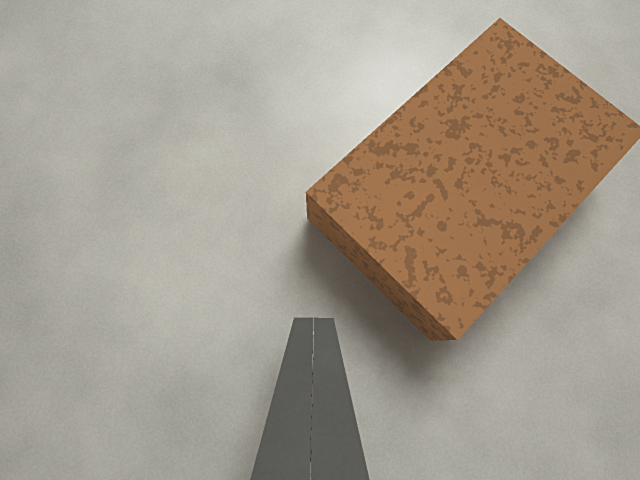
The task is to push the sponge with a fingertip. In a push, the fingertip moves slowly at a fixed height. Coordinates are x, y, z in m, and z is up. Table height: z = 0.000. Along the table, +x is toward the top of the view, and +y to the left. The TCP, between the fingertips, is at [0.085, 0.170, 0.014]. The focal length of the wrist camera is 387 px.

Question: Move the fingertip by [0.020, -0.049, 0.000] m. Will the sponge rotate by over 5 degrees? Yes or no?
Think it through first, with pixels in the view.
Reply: The push goes from [313, 328] to [450, 269].
In the view, it goes mostly right.
The center of mass is at [465, 177].
The push's line passes below the center of mass.
Pushing right, below the center of mass, turns it counterclockwise.
Answer: Yes
